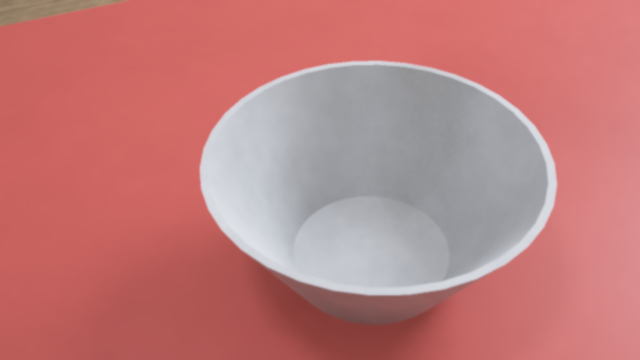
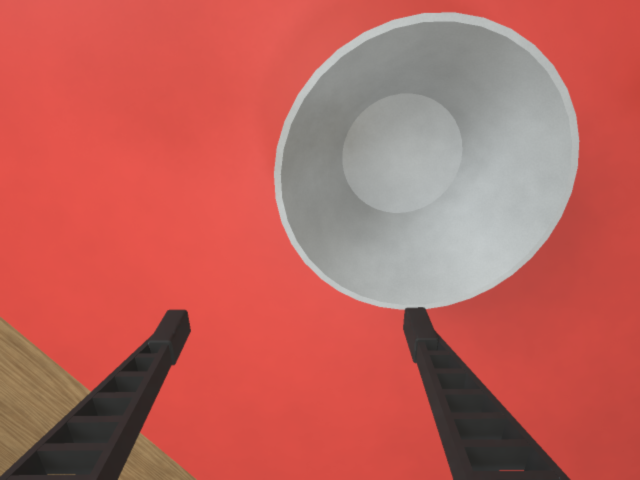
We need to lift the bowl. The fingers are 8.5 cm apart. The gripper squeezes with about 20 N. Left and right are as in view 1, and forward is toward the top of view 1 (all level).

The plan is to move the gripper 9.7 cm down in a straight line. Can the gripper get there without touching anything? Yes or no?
Yes
